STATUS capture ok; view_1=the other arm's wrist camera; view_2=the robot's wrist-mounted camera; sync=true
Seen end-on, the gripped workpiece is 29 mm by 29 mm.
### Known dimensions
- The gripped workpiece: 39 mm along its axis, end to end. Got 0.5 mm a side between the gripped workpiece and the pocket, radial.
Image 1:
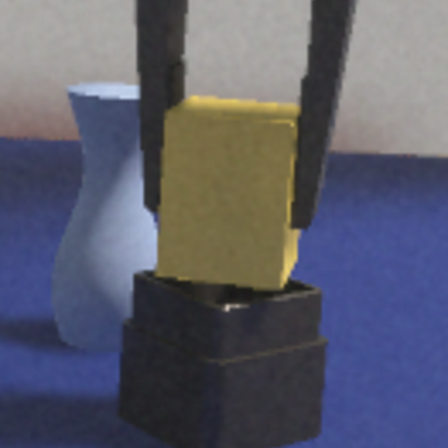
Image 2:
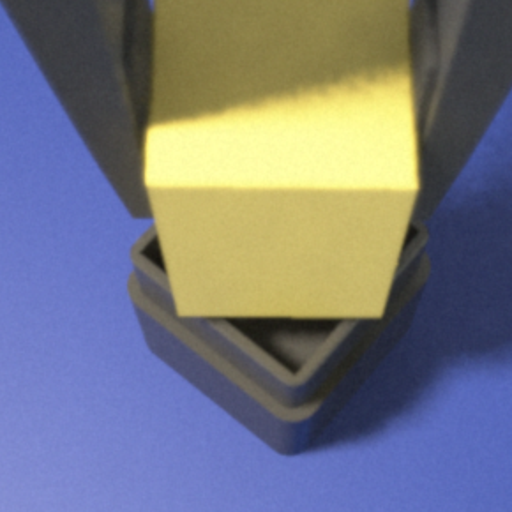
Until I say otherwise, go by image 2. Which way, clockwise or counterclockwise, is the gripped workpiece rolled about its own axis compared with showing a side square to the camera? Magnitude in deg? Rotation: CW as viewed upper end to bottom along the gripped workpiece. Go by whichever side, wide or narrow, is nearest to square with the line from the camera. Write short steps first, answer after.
Across its bottom, its midline runs from (184,224) to (374,226)
Square to the camera, that would run from (184,222) to (374,227)
So it's rolled about 1° counterclockwise
Answer: counterclockwise, 1°
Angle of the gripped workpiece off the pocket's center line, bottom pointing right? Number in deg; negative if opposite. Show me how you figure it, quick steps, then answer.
Bottom at (280,225)
30 mm back along its center line: (281,109)
If it were straight, that would be at (281,109)
The difference has a component of 0.0 px left
At about 8.45 px/mm, that's 0.0 / 8.45 = 0.0 mm
Its upper end leans asin(0.0 / 30) = 0° that way
Answer: 0
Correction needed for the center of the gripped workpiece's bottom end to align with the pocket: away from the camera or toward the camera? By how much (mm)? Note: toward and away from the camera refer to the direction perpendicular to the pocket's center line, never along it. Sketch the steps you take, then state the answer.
Image 2: bottom at (280,225), pocket at (280,241)
Image 1: bottom at (228,269), pocket at (227,281)
Let g be the gap along the axis, d the offset away from image 2's camera, and s the offset to the right in image 2
s ≈ -0.2 mm
In image 2 it looks 2.4 mm out along the axis: 0.43 g + 0.9 d = 2.4
In image 1 it looks 2.7 mm out along the axis: 0.97 g - 0.26 d + 0.04 s = 2.7
Solving: g = 3.1 mm, d = 1.2 mm
Answer: toward, 1.2 mm
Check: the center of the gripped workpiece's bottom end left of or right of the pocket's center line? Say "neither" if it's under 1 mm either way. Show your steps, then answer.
Bottom at (280,225), pocket at (280,241)
Gap along the axis ≈ 3.1 mm
Pushed straight in, it lands at (279,234)
Its miss has a component of 1.2 px left
Scale that way ≈ 6.66 px/mm
Offset = 1.2 / 6.66 = 0.2 mm
Answer: neither
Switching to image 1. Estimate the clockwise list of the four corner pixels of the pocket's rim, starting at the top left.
(139,273), (233,259), (317,289), (220,305)
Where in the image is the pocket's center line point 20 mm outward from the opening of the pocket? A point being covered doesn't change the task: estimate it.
(233,198)
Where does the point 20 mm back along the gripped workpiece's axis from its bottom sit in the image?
(234,186)
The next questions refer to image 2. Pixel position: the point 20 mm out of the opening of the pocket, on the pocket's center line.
(282,174)
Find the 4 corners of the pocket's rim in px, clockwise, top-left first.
(267,116), (420,231), (294,376), (138,252)
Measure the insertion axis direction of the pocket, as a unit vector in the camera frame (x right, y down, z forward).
[-0.04, 0.24, 0.97]
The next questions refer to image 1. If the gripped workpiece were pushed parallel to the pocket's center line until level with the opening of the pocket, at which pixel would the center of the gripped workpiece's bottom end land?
(227,282)
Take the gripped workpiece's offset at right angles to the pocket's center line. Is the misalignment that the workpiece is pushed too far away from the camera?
No
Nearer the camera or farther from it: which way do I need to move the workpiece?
Farther from it.
